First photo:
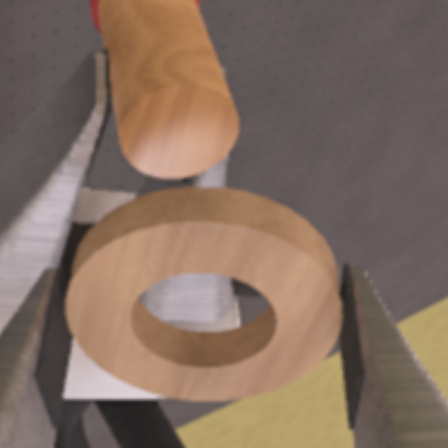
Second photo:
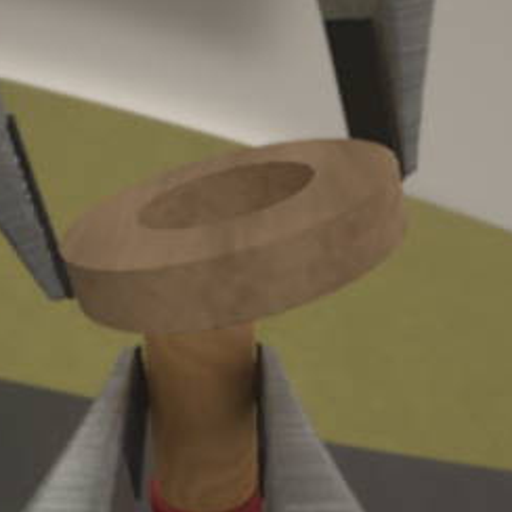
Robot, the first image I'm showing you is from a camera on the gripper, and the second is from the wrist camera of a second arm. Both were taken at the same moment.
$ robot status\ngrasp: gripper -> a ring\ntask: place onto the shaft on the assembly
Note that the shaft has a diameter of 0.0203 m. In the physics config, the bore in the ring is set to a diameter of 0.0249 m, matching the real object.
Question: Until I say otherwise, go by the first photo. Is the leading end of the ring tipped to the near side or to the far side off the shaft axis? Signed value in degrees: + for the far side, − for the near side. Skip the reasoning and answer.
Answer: 6

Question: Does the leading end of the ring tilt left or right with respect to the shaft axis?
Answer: Right

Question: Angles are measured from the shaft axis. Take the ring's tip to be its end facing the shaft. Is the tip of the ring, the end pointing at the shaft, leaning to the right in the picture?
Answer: Yes

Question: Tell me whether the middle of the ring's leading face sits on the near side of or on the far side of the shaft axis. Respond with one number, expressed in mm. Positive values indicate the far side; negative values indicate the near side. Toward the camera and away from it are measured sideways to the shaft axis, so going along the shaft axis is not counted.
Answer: 23.0

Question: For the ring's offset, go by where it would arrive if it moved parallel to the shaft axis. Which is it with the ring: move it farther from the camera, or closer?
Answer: Move it closer to the camera, 23.0 mm.
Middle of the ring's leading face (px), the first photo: (205, 287)
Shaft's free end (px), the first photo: (180, 133)
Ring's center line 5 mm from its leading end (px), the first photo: (204, 308)
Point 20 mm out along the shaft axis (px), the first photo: (202, 217)
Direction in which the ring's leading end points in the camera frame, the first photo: [-0.01, -0.67, 0.74]
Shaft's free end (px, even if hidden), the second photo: (197, 285)
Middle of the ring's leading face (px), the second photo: (239, 248)
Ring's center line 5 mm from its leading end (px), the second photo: (230, 215)
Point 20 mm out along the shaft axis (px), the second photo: (193, 174)
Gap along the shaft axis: 14.9 mm
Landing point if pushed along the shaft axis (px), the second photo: (241, 343)
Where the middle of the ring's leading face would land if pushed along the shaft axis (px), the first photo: (189, 227)

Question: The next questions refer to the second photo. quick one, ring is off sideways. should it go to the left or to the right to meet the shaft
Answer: to the left

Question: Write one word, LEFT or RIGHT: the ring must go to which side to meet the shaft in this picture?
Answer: LEFT
